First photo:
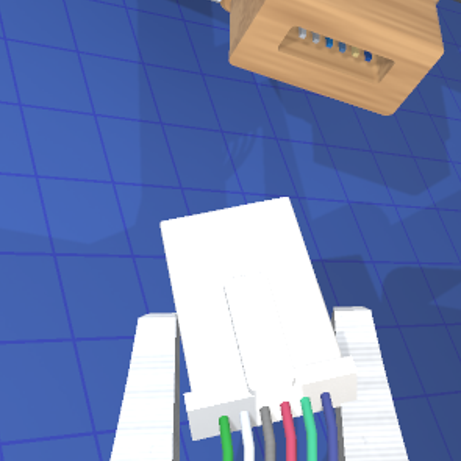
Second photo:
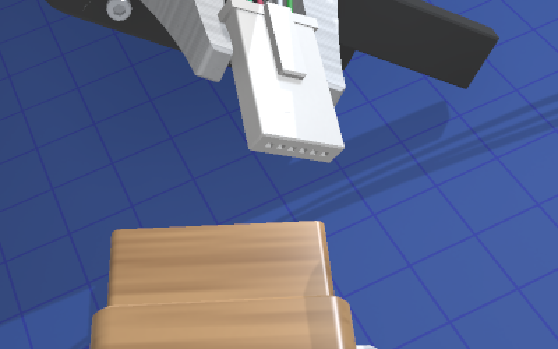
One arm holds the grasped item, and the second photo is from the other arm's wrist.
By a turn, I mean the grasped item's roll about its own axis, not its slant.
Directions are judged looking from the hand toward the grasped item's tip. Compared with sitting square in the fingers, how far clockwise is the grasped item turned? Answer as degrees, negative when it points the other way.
-3
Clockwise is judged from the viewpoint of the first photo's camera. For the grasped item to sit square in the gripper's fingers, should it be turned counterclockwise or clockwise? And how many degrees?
3 deg clockwise
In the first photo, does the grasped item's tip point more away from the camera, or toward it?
Away
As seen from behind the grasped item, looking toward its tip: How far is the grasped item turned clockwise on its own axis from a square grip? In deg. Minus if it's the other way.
-3
